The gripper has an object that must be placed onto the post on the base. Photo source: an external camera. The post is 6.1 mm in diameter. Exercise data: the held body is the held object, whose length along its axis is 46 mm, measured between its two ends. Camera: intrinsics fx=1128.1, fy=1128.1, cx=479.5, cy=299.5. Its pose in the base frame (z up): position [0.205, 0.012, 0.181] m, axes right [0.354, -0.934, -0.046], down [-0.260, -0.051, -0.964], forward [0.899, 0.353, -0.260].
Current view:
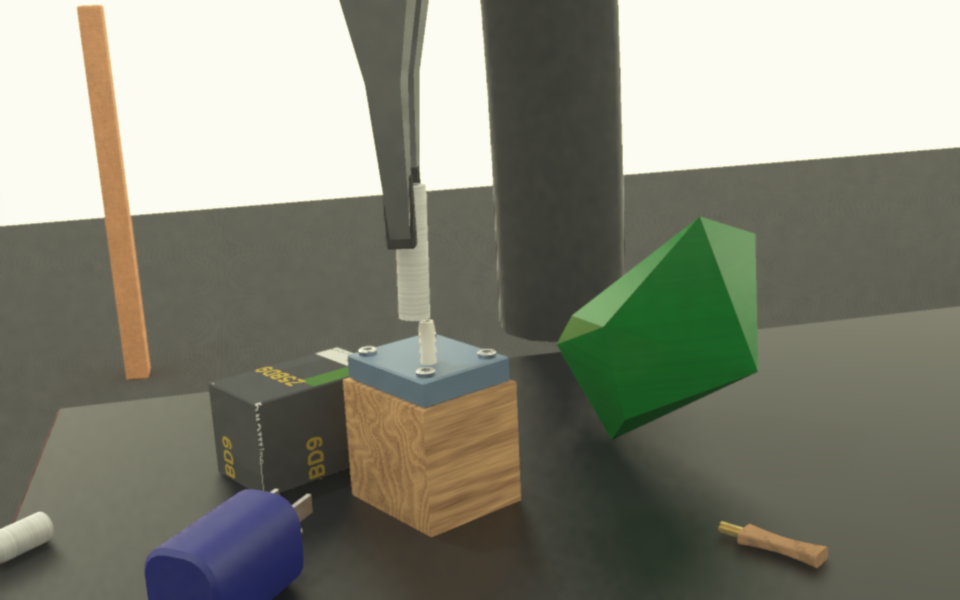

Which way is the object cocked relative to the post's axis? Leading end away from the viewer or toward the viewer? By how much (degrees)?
Toward, 2.2°
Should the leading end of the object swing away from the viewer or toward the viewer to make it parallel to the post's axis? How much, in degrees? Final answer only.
Away, 2.2°
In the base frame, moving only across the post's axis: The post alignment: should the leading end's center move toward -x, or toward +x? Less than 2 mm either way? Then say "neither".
+x
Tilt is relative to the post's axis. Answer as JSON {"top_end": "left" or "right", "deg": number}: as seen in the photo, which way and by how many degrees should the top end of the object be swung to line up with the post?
{"top_end": "left", "deg": 1.6}
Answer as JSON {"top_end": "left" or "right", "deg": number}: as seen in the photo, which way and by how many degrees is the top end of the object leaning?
{"top_end": "right", "deg": 1.6}
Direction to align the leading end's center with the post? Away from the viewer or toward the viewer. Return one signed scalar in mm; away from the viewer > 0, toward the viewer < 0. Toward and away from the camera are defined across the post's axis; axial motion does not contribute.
5.4
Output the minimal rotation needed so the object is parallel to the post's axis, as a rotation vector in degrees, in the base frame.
[-1, -3, 0]
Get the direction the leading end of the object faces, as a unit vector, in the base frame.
[-0.05, 0.01, -1.00]
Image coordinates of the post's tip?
(426, 321)
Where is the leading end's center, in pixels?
(414, 317)
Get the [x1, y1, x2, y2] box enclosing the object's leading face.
[398, 314, 430, 321]
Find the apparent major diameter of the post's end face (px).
13 px
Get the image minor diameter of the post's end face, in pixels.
4 px
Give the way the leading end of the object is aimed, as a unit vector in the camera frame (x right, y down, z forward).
[0.02, 0.97, 0.22]
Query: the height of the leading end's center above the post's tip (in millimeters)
3.1 mm
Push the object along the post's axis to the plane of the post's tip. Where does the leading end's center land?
(415, 326)
